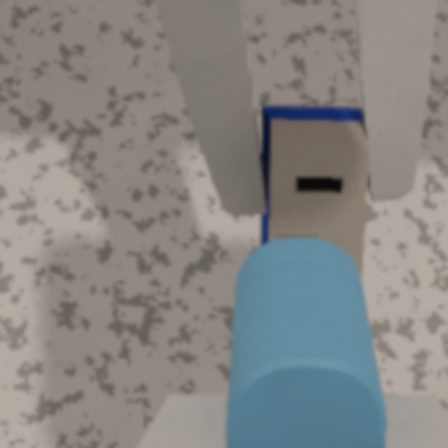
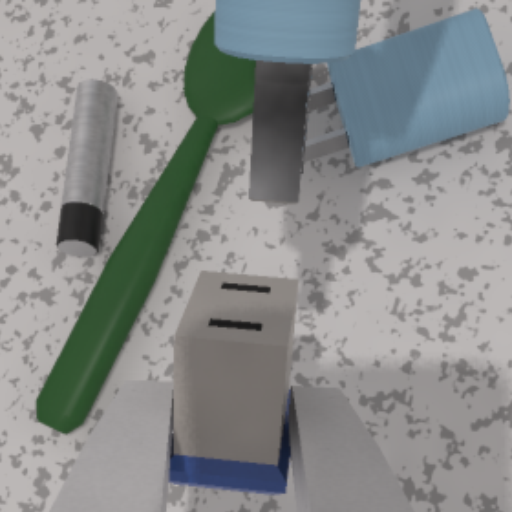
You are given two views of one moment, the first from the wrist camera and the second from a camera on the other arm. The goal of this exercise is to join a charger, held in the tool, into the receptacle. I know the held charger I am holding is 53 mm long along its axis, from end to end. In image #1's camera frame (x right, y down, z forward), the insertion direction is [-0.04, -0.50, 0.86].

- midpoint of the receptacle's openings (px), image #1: (317, 224)
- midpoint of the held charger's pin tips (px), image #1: (295, 280)
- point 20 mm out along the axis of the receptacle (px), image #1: (323, 272)
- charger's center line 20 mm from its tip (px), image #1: (298, 338)
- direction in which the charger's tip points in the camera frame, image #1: [-0.04, -0.50, 0.86]
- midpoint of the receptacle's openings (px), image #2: (240, 305)
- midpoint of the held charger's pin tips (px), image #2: (277, 186)
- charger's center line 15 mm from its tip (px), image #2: (285, 66)
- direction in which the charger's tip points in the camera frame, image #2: [-0.05, 0.84, 0.54]
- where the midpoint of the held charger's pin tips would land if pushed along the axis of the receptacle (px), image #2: (269, 300)
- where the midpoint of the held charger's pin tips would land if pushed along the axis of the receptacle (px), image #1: (293, 241)
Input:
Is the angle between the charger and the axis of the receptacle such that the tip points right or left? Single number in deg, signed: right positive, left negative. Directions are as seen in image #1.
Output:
0
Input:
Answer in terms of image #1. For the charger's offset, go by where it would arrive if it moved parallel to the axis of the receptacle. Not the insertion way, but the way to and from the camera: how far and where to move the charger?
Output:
2.3 mm closer to the camera
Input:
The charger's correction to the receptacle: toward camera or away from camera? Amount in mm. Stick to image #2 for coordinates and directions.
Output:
Toward camera, 2.5 mm.
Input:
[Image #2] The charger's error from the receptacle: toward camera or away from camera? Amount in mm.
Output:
Away from camera, 2.5 mm.
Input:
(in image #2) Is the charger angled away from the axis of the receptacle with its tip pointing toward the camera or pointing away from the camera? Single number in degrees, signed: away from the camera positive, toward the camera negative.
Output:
0
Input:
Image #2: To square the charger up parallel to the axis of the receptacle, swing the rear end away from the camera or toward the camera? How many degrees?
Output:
0°
